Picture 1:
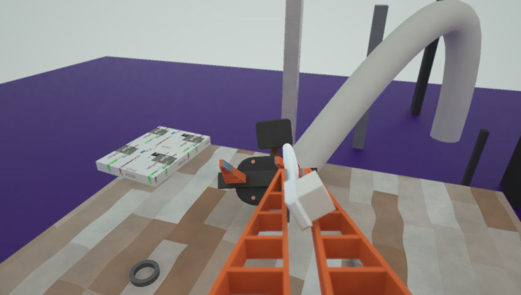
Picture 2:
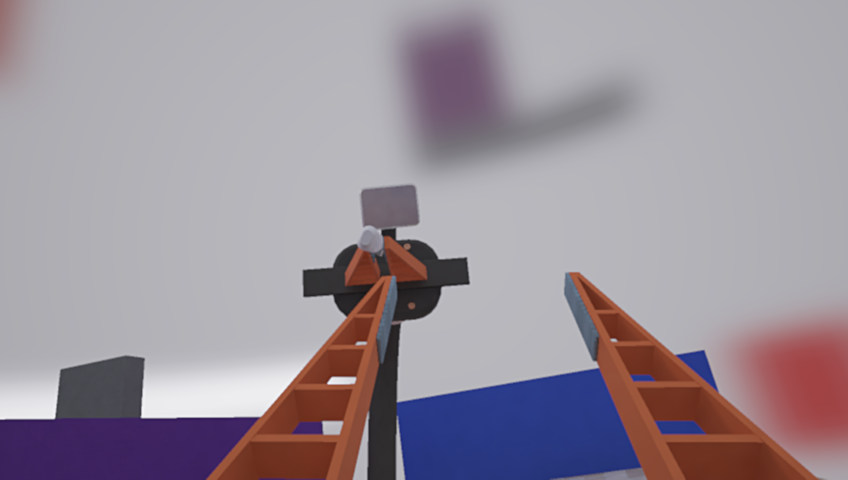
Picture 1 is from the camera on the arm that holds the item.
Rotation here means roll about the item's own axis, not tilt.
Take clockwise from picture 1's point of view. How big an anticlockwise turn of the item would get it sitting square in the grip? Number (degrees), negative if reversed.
-28
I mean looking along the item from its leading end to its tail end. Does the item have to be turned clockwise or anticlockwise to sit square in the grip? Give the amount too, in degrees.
Anticlockwise, 28°
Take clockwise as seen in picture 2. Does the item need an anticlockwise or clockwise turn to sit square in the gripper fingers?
Anticlockwise
